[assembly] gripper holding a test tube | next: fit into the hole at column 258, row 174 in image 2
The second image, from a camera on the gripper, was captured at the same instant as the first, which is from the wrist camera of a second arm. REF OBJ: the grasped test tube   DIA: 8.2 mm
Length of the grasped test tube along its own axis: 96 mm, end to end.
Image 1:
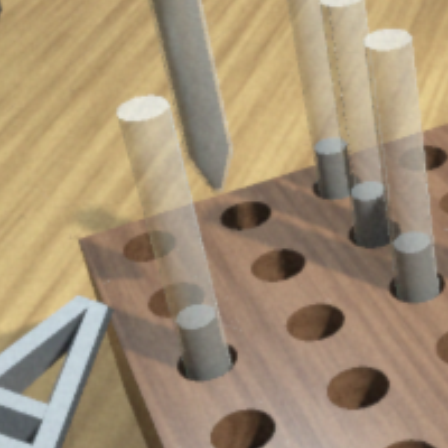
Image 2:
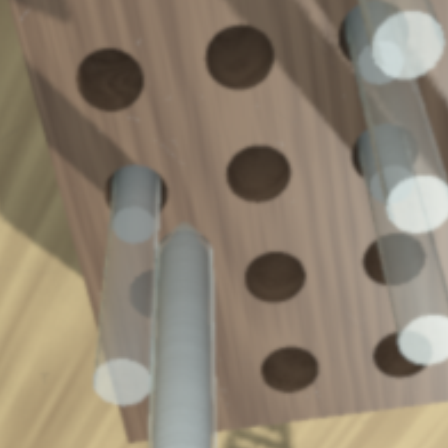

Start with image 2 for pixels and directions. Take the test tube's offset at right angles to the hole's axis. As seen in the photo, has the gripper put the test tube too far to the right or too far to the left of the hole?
It has put it too far to the left.
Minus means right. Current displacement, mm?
12.0 mm
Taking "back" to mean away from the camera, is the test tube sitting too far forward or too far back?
too far forward
